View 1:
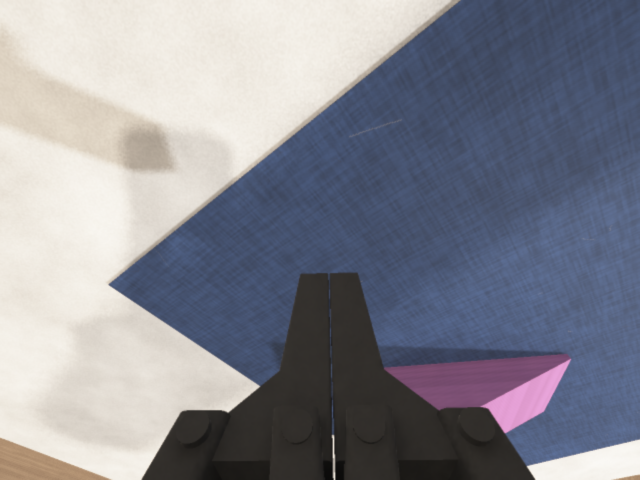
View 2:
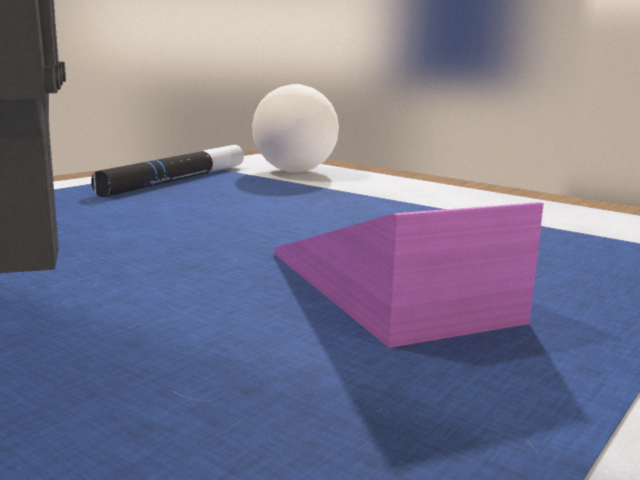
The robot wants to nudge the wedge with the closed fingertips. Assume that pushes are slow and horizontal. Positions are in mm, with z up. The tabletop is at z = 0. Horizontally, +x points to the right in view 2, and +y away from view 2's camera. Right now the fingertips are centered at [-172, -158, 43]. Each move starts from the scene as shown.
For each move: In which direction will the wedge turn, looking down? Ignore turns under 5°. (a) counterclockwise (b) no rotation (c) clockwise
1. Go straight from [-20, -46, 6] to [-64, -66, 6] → c
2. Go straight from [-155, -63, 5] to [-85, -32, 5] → c
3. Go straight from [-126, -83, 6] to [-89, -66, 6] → b
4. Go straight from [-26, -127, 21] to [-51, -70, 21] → a
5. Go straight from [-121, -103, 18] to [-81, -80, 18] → a
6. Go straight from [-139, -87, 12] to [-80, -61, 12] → b
